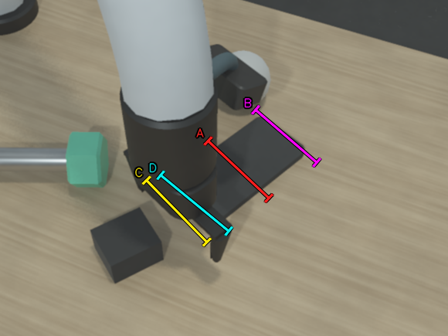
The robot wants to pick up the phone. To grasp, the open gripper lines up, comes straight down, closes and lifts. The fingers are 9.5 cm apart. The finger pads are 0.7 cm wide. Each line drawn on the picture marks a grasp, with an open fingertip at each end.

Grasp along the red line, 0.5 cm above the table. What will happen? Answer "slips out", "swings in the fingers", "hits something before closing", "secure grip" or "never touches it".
secure grip
